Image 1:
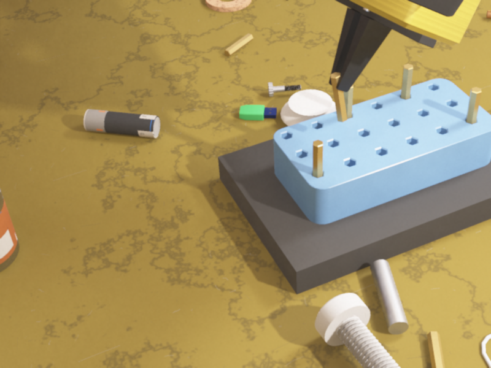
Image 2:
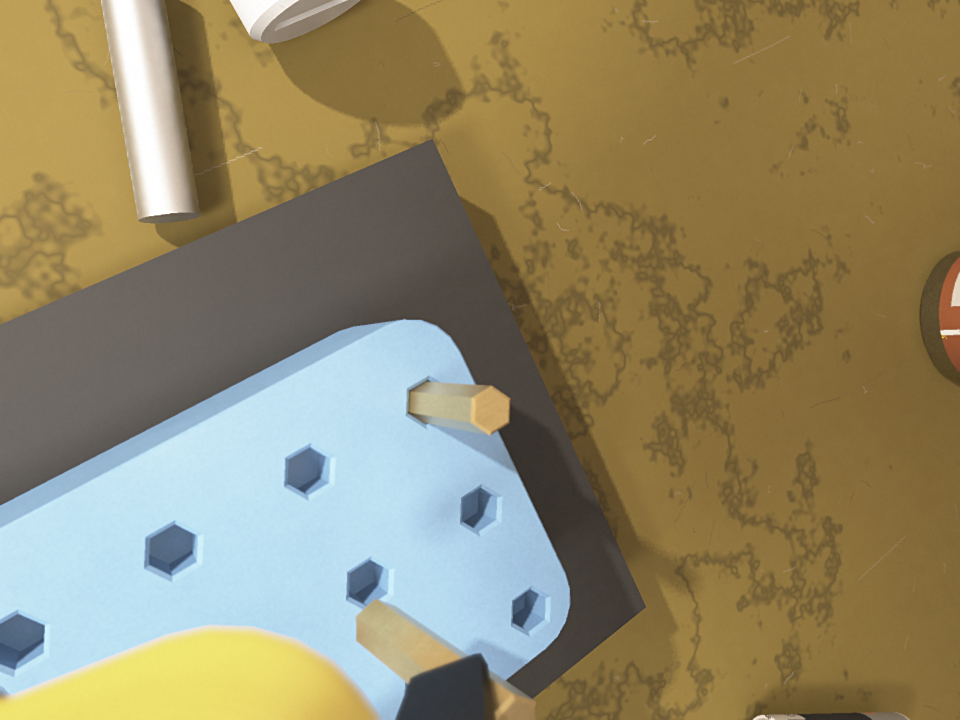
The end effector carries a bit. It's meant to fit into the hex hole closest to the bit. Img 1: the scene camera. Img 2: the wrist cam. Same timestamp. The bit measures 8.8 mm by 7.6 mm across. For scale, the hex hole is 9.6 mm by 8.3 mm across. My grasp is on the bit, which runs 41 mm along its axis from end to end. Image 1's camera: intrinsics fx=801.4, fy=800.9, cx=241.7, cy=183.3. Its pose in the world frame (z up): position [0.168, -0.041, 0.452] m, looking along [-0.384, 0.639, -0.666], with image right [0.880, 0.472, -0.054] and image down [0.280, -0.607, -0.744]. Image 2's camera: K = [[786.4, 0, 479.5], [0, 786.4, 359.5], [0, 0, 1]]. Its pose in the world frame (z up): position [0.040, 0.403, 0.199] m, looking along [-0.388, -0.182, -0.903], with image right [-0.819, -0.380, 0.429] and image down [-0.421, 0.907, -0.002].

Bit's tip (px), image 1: (342,119)
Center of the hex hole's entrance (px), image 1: (333,143)
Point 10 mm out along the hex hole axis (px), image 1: (333,133)
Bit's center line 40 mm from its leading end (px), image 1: (335,75)
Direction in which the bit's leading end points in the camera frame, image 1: [0.20, 0.78, 0.60]
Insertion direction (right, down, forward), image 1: [0.05, 0.74, 0.67]
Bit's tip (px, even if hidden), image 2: (374,622)
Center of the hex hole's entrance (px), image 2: (370,584)
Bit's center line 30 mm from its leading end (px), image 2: (469,693)
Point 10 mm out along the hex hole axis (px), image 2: (386,597)
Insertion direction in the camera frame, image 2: [-0.43, 0.00, 0.90]
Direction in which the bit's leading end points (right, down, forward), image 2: [-0.56, -0.06, 0.83]
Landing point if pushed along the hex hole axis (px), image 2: (338,586)
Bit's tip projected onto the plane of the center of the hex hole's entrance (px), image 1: (341,143)
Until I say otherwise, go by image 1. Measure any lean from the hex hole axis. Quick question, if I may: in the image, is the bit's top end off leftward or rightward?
It is off 8.8° leftward.
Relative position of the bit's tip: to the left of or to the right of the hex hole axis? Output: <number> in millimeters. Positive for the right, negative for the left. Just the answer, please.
6.7
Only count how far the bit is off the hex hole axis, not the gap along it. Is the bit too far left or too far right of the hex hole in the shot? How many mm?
Right, 6.7 mm
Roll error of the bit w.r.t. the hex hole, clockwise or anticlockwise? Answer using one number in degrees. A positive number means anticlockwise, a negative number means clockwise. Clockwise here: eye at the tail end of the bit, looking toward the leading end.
5.2
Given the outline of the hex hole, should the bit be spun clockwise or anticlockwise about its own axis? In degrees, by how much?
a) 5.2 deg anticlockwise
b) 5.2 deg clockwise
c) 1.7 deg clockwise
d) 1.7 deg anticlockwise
b
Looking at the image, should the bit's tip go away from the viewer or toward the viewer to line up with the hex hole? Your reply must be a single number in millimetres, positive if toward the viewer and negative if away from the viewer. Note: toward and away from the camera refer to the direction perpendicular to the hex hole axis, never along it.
0.0
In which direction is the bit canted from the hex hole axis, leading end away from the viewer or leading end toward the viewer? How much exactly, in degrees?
Toward, 3.2 deg
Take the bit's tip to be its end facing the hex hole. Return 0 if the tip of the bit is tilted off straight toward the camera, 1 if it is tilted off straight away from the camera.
0
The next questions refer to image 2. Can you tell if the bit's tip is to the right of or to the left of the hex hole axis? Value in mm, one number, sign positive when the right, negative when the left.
-6.7
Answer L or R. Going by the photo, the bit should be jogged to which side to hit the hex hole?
R
